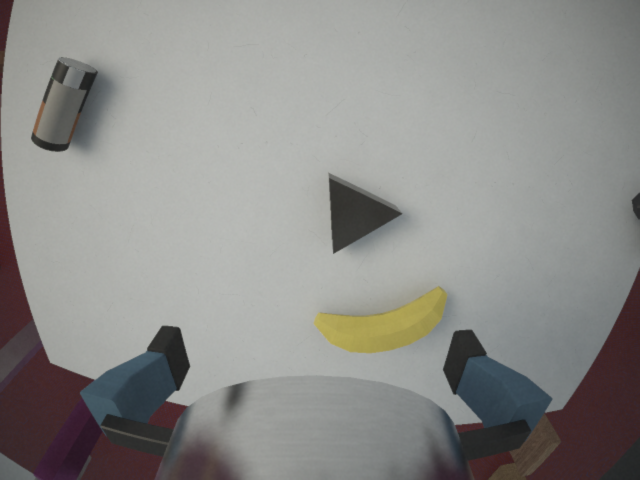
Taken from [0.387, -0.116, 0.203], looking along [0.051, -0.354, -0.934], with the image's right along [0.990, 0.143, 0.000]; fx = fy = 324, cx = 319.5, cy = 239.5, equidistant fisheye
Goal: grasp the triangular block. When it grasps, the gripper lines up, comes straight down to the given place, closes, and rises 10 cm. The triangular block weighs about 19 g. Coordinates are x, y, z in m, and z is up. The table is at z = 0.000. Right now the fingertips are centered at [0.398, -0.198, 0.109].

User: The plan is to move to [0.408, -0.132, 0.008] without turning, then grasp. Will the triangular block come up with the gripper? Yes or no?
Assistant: No

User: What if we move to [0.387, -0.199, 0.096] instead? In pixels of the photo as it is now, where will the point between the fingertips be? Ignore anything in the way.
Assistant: [290, 332]

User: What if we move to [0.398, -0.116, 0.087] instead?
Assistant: [349, 126]

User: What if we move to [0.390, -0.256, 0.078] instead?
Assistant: [289, 392]

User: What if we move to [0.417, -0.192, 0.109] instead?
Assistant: [369, 347]

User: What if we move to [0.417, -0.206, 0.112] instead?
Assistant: [360, 379]

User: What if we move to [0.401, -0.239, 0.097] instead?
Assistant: [311, 400]

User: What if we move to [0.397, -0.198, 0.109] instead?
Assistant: [313, 355]

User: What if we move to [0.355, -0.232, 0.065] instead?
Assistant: [232, 336]
